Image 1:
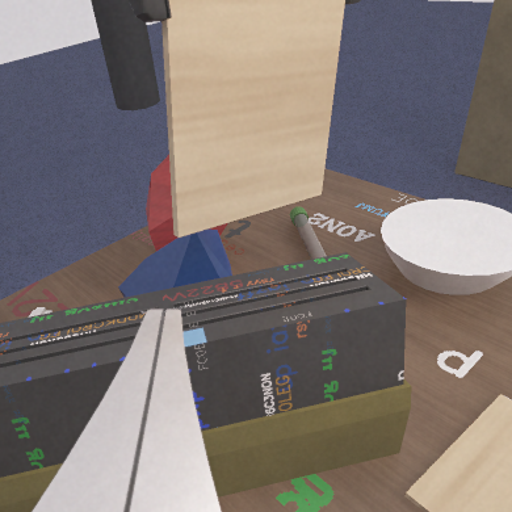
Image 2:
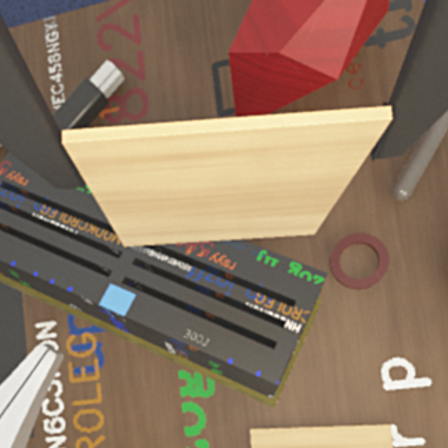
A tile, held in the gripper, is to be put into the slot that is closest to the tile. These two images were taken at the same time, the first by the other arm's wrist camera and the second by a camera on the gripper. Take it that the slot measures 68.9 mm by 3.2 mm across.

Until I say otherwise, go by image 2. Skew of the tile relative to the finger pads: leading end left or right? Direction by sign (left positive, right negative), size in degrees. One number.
3

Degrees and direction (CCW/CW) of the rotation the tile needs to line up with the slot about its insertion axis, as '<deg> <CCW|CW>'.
28 CW

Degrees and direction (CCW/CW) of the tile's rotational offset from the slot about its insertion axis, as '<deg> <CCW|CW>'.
28 CCW

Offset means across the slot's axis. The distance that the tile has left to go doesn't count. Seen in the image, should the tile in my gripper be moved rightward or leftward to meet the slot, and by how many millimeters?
Leftward, 2 mm

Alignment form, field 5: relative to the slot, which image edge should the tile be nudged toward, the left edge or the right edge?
Left edge

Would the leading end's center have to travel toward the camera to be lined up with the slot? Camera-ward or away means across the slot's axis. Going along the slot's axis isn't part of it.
Yes

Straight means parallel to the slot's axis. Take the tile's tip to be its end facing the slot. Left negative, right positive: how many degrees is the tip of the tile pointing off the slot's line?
-3°

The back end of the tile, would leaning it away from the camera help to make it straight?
Yes
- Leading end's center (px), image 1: [255, 213]
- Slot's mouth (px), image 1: [261, 287]
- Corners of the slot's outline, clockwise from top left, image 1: [173, 303], [345, 268], [348, 270], [174, 306]
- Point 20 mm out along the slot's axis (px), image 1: [255, 237]
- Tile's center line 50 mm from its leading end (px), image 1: [261, 56]
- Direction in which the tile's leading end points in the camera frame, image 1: [0.00, 0.84, 0.55]
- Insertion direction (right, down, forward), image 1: [0.15, 0.88, 0.45]
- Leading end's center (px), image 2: [218, 236]
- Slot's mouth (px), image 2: [216, 271]
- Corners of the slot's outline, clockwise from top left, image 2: [145, 238], [296, 300], [293, 307], [141, 244]
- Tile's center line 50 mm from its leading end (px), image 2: [221, 182]
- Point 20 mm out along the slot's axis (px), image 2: [213, 251]
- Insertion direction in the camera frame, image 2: [0.12, 0.28, 0.95]
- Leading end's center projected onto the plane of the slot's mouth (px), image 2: [221, 267]
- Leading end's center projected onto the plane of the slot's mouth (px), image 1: [263, 284]
